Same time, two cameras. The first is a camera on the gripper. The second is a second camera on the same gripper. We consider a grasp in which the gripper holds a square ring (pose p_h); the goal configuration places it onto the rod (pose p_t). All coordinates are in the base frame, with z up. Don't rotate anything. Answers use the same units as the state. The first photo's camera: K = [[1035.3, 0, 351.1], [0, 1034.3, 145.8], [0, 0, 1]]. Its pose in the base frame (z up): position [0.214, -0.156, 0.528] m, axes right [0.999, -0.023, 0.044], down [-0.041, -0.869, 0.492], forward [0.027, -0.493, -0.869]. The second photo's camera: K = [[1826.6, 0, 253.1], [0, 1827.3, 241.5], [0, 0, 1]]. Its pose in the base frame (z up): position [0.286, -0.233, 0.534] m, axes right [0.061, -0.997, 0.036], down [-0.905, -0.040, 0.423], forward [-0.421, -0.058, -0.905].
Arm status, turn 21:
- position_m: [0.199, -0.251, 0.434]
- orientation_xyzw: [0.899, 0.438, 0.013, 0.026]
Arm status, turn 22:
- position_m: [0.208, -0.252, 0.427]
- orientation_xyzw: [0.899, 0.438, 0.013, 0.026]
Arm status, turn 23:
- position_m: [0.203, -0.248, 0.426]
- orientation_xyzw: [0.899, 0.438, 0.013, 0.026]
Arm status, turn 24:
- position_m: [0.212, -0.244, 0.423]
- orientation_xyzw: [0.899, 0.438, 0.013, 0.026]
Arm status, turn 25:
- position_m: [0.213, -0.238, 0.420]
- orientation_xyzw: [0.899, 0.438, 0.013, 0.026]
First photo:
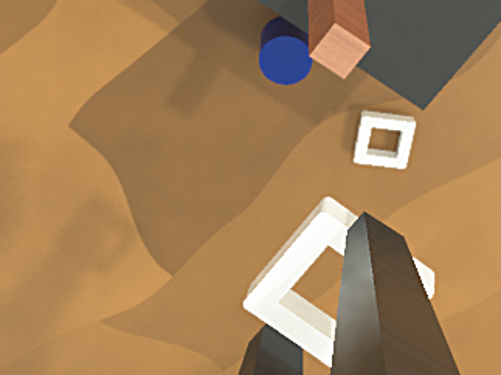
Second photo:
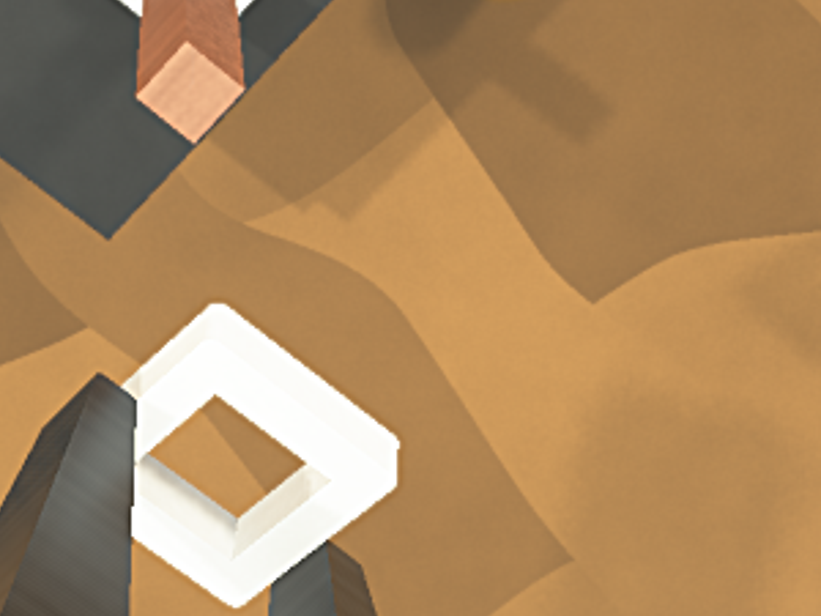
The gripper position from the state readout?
[0.213, -0.238, 0.420]
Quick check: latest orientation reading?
[0.899, 0.438, 0.013, 0.026]
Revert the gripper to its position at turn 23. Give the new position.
[0.203, -0.248, 0.426]
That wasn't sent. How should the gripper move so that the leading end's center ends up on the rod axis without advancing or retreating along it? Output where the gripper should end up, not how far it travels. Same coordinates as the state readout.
[0.215, -0.235, 0.420]
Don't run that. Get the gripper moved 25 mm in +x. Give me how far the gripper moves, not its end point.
[0.025, 0.000, 0.000]
